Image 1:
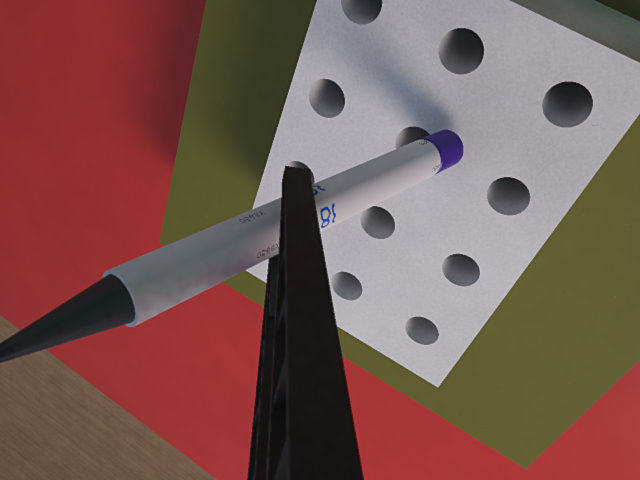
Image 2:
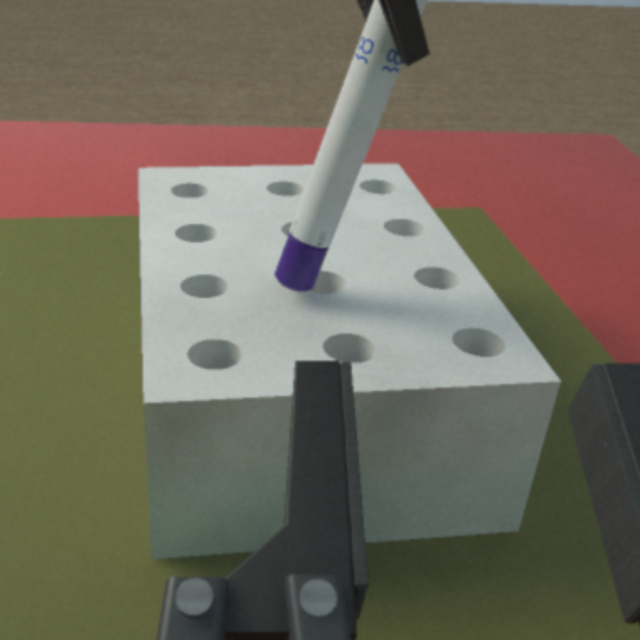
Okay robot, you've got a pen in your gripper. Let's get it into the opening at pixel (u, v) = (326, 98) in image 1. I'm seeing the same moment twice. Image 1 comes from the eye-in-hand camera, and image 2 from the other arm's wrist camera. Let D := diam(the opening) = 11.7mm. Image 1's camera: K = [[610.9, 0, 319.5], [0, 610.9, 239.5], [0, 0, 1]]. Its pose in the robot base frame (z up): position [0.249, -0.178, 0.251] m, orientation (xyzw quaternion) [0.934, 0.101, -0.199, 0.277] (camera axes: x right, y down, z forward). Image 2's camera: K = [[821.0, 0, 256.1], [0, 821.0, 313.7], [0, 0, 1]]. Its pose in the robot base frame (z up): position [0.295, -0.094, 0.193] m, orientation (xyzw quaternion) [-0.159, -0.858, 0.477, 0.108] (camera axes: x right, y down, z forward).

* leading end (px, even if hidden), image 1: [449, 147]
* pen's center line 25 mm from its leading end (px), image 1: [395, 171]
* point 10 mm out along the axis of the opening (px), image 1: [311, 109]
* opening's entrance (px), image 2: [437, 277]
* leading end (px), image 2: [292, 283]
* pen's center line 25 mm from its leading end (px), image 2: [329, 187]
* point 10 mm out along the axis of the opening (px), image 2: [443, 242]
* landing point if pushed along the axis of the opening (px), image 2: [291, 296]
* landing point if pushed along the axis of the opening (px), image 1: [452, 142]
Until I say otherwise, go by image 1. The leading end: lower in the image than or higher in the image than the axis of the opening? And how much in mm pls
6.8 mm lower
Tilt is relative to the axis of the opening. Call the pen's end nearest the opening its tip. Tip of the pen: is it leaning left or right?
Right.
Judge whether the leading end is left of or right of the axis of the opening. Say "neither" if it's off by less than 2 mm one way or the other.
right
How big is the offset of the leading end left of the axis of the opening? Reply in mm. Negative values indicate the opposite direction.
-38.1
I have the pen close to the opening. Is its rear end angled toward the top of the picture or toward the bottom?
Top
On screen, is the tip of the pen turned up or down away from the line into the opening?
down
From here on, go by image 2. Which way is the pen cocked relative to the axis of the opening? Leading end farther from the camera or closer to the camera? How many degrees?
7° closer
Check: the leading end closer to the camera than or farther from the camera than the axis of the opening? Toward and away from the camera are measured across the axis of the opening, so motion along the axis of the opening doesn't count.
closer
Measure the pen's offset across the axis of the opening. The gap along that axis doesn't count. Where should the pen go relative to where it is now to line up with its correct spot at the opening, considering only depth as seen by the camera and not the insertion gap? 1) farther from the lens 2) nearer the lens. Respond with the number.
1
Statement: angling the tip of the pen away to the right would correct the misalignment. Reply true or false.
true
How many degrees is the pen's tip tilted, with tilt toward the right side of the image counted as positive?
-15°
